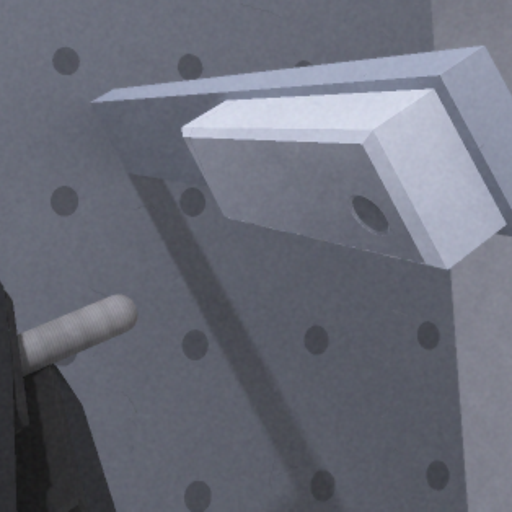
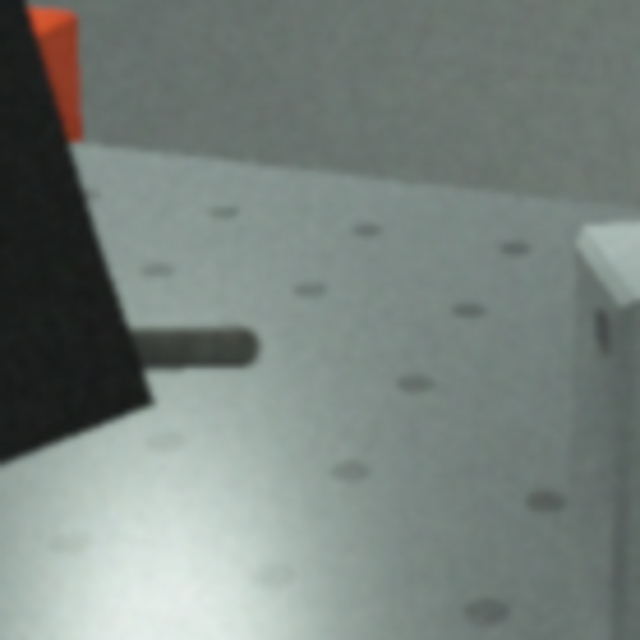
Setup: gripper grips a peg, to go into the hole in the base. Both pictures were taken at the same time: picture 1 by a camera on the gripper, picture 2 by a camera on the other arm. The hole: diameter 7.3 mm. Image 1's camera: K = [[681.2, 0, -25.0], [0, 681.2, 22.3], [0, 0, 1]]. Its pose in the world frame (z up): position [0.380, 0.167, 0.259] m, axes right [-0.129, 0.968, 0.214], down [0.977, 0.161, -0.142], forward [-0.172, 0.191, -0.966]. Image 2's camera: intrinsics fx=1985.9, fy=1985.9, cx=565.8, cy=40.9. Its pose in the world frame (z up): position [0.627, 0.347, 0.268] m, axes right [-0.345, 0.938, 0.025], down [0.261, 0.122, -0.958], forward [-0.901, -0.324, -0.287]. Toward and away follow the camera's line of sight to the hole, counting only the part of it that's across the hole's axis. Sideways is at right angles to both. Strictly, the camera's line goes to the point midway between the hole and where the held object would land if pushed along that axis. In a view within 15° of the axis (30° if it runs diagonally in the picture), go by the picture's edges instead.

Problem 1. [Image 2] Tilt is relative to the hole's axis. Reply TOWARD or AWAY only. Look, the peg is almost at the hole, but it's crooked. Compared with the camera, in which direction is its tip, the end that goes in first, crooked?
TOWARD
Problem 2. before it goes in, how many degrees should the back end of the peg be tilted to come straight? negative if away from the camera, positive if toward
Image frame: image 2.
+9°
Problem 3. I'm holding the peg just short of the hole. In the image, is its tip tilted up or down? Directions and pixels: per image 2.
Down
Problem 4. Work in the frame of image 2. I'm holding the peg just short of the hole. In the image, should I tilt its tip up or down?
Up
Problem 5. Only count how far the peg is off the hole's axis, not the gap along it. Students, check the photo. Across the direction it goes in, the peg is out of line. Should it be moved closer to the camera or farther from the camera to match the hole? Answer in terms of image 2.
Closer
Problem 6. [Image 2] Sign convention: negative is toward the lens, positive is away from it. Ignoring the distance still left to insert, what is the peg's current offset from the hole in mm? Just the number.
9
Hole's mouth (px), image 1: [367, 215]
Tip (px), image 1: [134, 306]
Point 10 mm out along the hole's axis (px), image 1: [328, 243]
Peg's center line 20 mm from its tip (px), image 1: [25, 353]
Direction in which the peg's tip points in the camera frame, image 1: [0.93, -0.27, 0.24]
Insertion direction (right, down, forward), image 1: [0.86, -0.44, 0.26]
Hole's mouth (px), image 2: [602, 335]
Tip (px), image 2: [259, 346]
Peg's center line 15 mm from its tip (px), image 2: [150, 348]
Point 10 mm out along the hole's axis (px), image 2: [533, 341]
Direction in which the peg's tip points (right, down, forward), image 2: [1.00, -0.01, 0.09]
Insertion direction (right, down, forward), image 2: [0.96, -0.05, 0.26]
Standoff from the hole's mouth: 47 mm
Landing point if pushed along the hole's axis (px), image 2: [584, 316]
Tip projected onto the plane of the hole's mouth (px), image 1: [338, 169]
